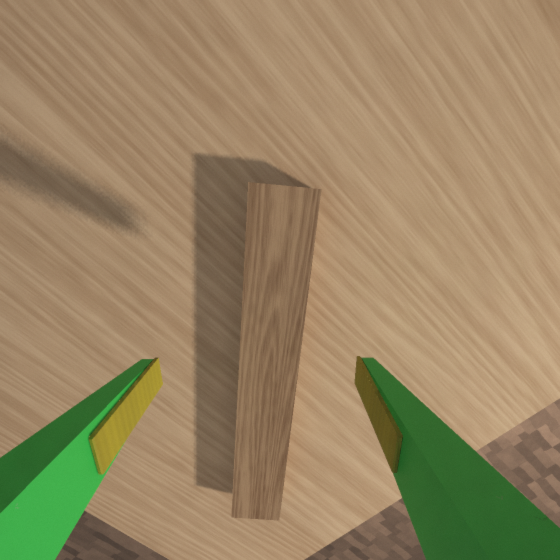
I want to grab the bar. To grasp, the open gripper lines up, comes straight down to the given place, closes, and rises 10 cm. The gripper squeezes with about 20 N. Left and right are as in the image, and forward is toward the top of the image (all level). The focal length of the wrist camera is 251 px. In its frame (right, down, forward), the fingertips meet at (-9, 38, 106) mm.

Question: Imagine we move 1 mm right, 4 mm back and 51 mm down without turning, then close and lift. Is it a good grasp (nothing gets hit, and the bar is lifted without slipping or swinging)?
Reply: Yes.

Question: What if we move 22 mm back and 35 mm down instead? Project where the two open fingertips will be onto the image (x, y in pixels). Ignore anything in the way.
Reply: (193, 366) and (335, 365)

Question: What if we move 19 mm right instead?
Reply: (207, 370) and (401, 369)

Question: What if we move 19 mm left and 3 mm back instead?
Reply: (118, 376) and (310, 375)

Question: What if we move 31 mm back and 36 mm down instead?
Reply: (195, 378) and (333, 377)
